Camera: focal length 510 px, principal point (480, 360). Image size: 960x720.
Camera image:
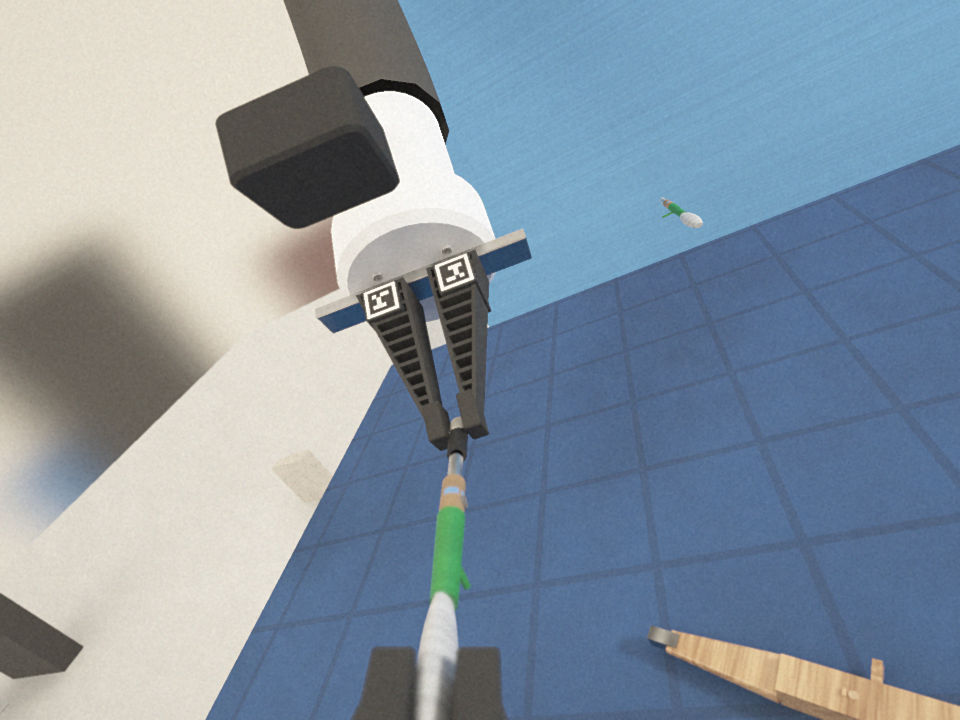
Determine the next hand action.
Shift the held workpiece 16.3 mm away from the camera. Then push it straight in.
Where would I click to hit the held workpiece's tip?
(456, 457)
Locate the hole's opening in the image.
(456, 454)
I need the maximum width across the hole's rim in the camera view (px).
13 px
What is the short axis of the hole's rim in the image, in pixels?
11 px
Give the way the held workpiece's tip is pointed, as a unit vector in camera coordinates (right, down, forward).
[0.00, -0.35, 0.94]
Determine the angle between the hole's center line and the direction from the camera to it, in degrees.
31°
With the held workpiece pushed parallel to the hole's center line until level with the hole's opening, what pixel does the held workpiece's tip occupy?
(460, 414)
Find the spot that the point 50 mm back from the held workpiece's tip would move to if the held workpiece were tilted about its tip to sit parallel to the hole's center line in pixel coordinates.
(444, 584)
